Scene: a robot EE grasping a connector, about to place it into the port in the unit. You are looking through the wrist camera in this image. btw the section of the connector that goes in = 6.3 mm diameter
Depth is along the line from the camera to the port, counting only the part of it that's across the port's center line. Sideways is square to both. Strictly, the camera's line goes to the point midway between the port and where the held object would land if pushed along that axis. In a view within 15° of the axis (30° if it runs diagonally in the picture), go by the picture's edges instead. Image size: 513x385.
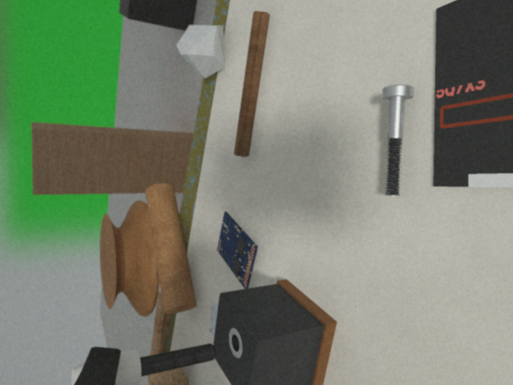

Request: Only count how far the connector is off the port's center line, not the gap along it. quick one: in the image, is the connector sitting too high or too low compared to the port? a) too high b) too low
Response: b
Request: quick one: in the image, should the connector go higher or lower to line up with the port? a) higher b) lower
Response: a
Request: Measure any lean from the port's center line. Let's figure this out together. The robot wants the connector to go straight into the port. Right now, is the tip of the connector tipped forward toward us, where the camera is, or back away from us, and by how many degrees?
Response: Back away from us, 3 degrees.
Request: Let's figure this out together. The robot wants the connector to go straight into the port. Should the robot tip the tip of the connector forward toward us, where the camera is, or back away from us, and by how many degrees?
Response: Forward toward us, 3 degrees.
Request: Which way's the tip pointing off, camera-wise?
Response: Away from the camera.
